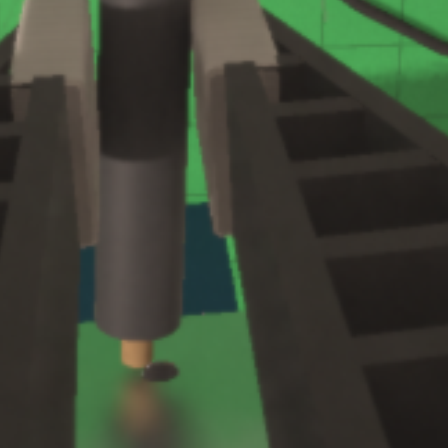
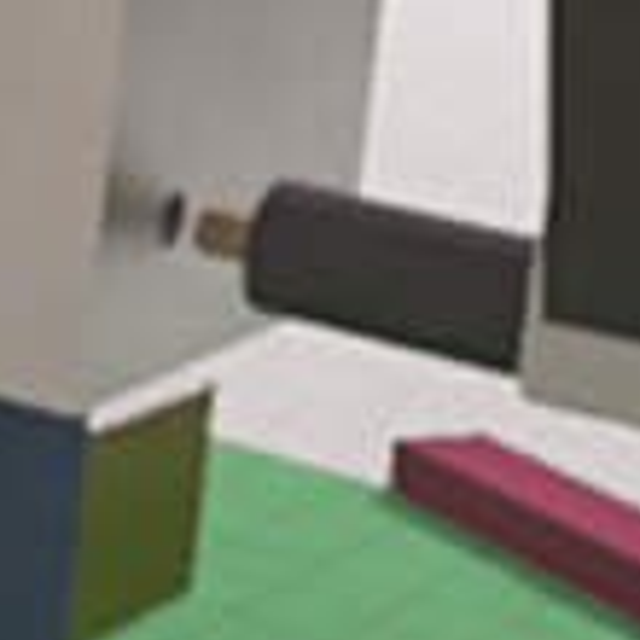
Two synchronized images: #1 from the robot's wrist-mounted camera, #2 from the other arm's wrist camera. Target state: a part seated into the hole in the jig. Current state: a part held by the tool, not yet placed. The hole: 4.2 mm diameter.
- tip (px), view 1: (137, 359)
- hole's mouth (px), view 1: (160, 371)
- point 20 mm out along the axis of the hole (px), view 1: (149, 223)
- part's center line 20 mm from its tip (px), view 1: (140, 209)
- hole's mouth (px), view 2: (172, 219)
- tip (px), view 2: (205, 228)
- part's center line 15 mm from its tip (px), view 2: (396, 275)
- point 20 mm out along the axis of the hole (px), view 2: (441, 279)
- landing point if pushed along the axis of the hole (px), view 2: (186, 224)
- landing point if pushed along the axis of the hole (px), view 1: (137, 369)
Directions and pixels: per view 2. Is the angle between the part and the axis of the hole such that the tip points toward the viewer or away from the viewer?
away
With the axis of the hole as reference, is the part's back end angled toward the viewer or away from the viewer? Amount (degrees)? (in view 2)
5° toward
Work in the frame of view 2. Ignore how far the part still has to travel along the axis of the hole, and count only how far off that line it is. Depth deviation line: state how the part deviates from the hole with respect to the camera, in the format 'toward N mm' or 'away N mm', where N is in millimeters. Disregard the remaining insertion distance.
away 2.7 mm
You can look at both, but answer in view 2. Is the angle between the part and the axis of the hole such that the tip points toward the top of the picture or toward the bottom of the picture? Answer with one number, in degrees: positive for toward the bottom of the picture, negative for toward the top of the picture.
-1
